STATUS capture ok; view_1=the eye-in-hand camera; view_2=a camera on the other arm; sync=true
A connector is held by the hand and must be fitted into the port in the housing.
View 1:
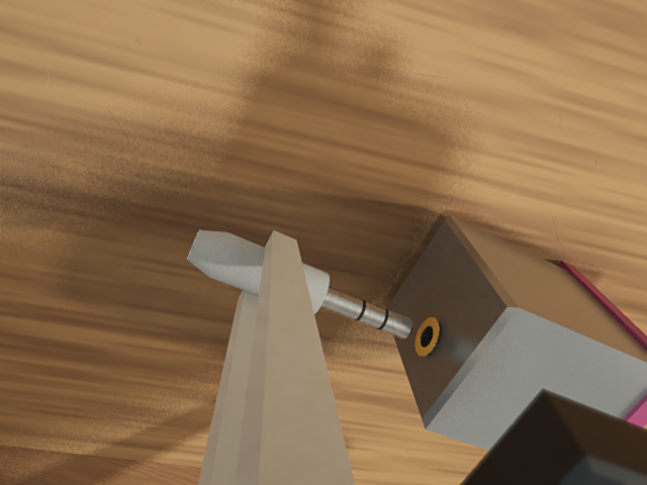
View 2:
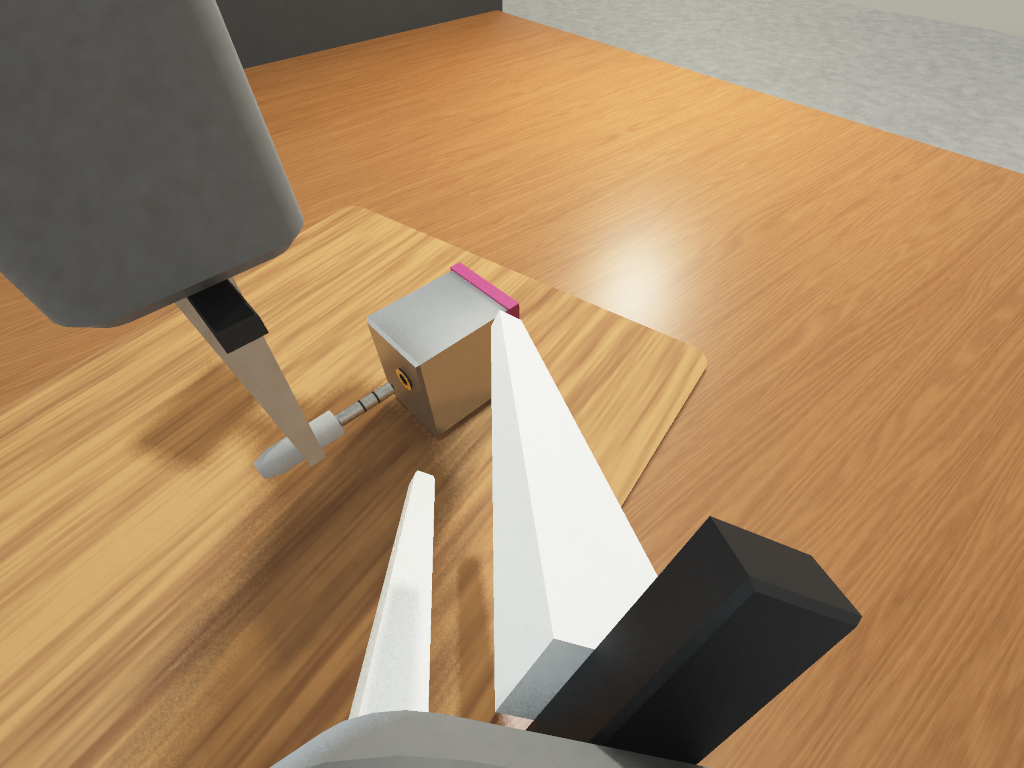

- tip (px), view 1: [408, 329]
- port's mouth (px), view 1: [426, 336]
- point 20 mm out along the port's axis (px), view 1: [369, 314]
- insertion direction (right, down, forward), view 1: [0.89, 0.37, 0.28]
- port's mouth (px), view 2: [403, 379]
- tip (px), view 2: [392, 386]
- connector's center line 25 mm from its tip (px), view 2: [346, 415]
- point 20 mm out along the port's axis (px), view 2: [367, 402]
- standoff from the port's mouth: 6.3 mm
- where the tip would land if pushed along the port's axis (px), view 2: [403, 379]
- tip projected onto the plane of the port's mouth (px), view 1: [426, 336]
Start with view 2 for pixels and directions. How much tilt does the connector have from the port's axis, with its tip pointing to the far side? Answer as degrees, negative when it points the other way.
0
